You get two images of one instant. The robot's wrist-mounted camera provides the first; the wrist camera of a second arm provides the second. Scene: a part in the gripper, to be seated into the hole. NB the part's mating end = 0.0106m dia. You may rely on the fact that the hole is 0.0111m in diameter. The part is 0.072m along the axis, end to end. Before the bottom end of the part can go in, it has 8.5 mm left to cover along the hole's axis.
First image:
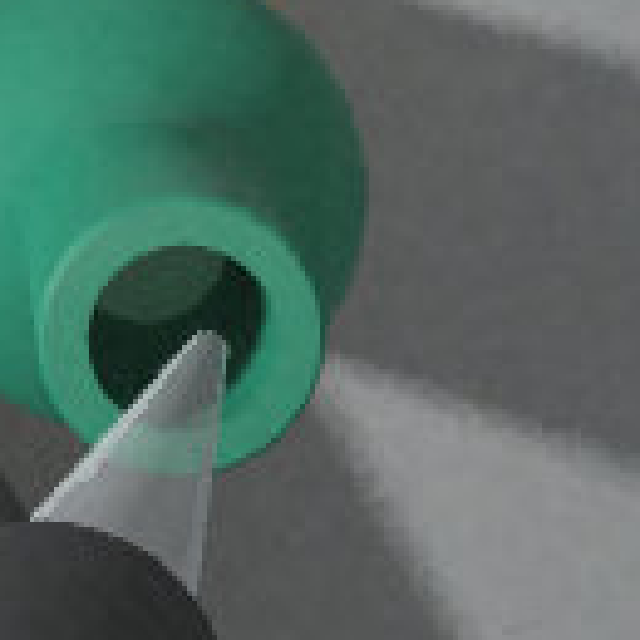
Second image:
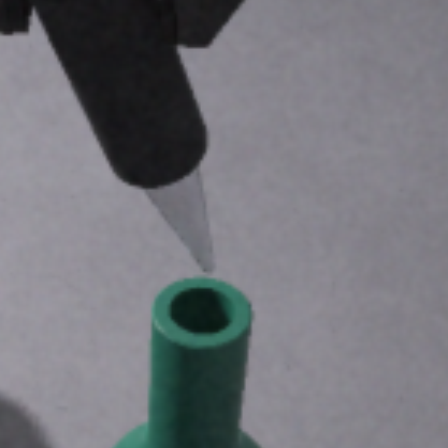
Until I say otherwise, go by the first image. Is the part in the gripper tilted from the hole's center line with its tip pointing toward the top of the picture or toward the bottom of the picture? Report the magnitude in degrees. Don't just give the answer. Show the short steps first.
Tip at (209, 348)
20 mm back along its center line: (128, 522)
If it were straight, that would be at (245, 435)
The difference has a component of 94.6 px toward the bottom of the picture
At about 20.16 px/mm, that's 94.6 / 20.16 = 4.7 mm
Its back end leans asin(4.7 / 20) = 14° that way, so its tip points toward the top of the picture
Answer: 14° up
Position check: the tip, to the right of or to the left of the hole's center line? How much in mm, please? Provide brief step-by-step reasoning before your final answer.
Tip at (209, 348), hole at (182, 338)
Gap along the axis ≈ 8.5 mm
Pushed straight in, it lands at (196, 317)
Its miss has a component of 13.1 px right
Scale that way ≈ 17.35 px/mm
Offset = 13.1 / 17.35 = 0.8 mm
Answer: 0.8 mm right
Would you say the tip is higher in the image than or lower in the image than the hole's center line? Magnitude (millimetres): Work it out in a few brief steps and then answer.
Tip at (209, 348), hole at (182, 338)
Gap along the axis ≈ 8.5 mm
Pushed straight in, it lands at (196, 317)
Its miss has a component of 21.0 px toward the top of the picture
Scale that way ≈ 16.98 px/mm
Offset = 21.0 / 16.98 = 1.2 mm
Answer: 1.2 mm higher
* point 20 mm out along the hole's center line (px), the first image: (213, 419)
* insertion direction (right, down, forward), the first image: [0.02, -0.18, 0.98]
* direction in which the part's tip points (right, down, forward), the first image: [0.29, -0.40, 0.87]
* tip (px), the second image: (209, 268)
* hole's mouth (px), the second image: (202, 310)
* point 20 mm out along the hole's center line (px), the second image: (208, 220)
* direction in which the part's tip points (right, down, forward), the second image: [0.30, 0.51, 0.80]
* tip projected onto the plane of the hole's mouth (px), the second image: (206, 305)
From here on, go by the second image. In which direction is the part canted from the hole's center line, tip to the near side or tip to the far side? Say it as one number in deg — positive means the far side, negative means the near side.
15
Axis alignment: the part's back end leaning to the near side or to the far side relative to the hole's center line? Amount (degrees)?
15° to the near side
